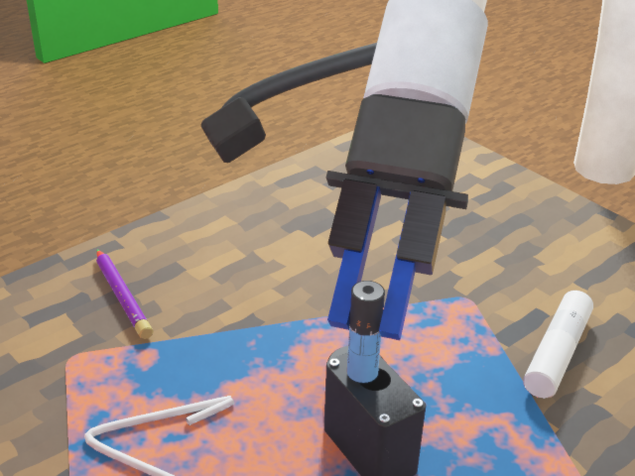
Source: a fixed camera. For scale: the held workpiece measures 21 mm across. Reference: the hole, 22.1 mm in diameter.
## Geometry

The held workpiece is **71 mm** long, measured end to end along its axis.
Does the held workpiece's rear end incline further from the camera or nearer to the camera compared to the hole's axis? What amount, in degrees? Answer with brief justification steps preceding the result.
Tip at (362, 371)
50 mm back along its center line: (366, 314)
If it were straight, that would be at (366, 314)
The difference has a component of 0.0 px further from the camera
At about 1.02 px/mm, that's 0.0 / 1.02 = 0.0 mm
Its rear end leans asin(0.0 / 50) = 0° that way
Final answer: 0 degrees

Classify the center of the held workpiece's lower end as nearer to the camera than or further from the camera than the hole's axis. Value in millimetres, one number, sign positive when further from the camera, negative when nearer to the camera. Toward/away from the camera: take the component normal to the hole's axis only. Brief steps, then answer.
Tip at (362, 371), hole at (374, 378)
Gap along the axis ≈ 2.4 mm
Pushed straight in, it lands at (362, 374)
Its miss has a component of 3.4 px further from the camera
Scale that way ≈ 1.05 px/mm
Offset = 3.4 / 1.05 = 3.2 mm
Final answer: 3.2
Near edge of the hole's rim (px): (373, 390)
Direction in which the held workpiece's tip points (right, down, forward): [-0.02, 0.81, 0.58]
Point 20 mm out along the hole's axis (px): (376, 356)
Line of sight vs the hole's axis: 46 degrees
